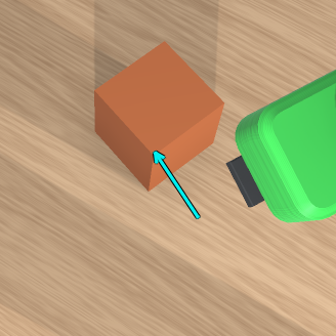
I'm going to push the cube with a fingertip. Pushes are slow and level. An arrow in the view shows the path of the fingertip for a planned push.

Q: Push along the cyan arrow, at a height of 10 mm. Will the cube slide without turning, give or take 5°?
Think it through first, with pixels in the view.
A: The push goes from (197, 217) to (155, 152).
In the view, it goes mostly up.
The center of mass is at (156, 117). Projected to the push's height, it's at (154, 131).
The push's line passes left of the center of mass.
Pushing up, left of the center of mass, turns it clockwise.
Answer: No.
